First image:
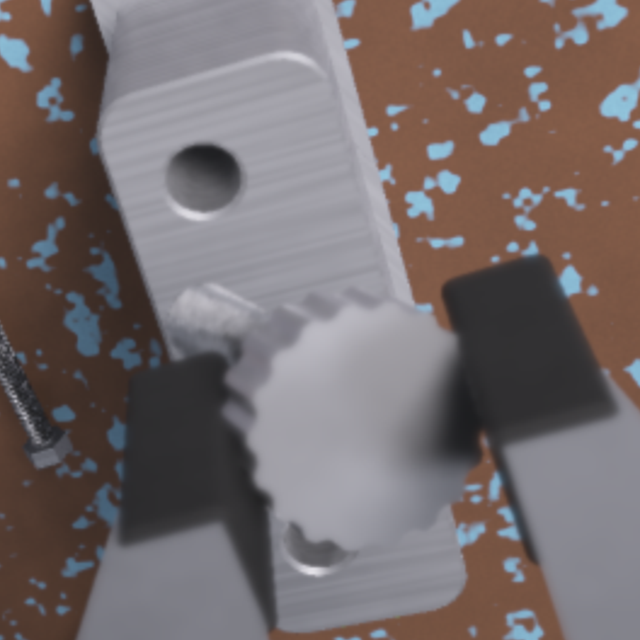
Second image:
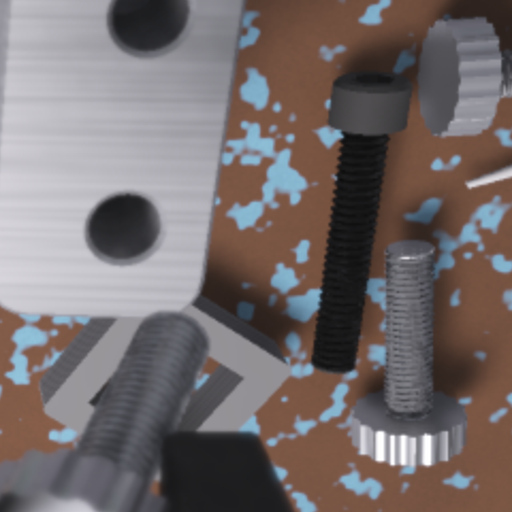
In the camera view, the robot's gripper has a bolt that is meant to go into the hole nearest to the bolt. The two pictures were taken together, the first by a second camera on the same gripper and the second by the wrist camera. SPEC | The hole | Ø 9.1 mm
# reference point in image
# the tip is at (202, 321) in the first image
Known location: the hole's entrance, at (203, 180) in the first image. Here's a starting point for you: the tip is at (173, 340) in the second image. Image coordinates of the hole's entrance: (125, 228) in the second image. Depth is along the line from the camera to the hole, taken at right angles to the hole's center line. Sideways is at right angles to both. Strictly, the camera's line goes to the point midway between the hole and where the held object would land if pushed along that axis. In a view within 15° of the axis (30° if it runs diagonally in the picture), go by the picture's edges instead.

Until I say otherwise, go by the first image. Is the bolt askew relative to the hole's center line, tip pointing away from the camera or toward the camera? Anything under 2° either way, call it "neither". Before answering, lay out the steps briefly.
Tip at (202, 321)
30 mm back along its center line: (321, 396)
If it were straight, that would be at (201, 497)
The difference has a component of 84.9 px toward the camera
At about 10.32 px/mm, that's 84.9 / 10.32 = 8.2 mm
Its tail end leans asin(8.2 / 30) = 16° that way, so its tip points away from the camera
Answer: away
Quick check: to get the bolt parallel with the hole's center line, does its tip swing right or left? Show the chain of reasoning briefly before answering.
Tip at (202, 321)
30 mm back along its center line: (321, 396)
If it were straight, that would be at (201, 497)
The difference has a component of 118.7 px right
At about 12.48 px/mm, that's 118.7 / 12.48 = 9.5 mm
Its tail end leans asin(9.5 / 30) = 18° that way, so its tip points left
Answer: right
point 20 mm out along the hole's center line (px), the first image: (202, 255)
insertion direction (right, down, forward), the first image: [0.14, -0.43, 0.89]
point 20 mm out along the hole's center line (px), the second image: (150, 288)
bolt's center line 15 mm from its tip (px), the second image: (135, 420)
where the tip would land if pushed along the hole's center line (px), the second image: (126, 228)
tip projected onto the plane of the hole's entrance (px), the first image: (203, 181)
